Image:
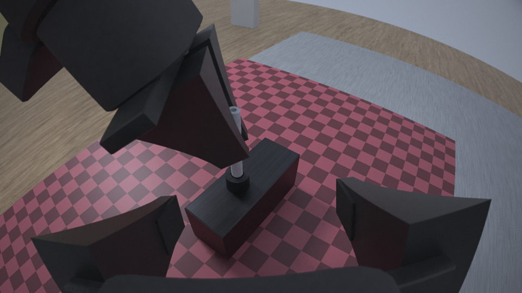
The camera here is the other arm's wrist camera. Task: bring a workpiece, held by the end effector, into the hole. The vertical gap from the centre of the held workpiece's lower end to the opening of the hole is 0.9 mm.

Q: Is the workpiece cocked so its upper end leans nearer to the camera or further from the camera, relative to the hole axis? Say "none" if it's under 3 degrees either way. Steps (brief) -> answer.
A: Leading end at (237, 173)
30 mm back along its center line: (234, 134)
If it were straight, that would be at (234, 134)
The difference has a component of 0.0 px further from the camera
At about 1.25 px/mm, that's 0.0 / 1.25 = 0.0 mm
Its upper end leans asin(0.0 / 30) = 0° that way
Answer: none
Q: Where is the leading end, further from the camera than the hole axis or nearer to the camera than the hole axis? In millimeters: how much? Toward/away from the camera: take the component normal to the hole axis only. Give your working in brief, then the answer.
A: Leading end at (237, 173), hole at (237, 173)
Gap along the axis ≈ 0.9 mm
Pushed straight in, it lands at (237, 174)
Its miss has a component of 0.8 px nearer to the camera
Scale that way ≈ 1.26 px/mm
Offset = 0.8 / 1.26 = 0.6 mm
Answer: 0.6 mm nearer
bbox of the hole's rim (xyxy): [230, 168, 243, 178]
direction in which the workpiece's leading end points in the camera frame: [-0.01, 0.74, 0.67]
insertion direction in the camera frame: [-0.01, 0.74, 0.67]
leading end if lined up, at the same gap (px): (237, 172)
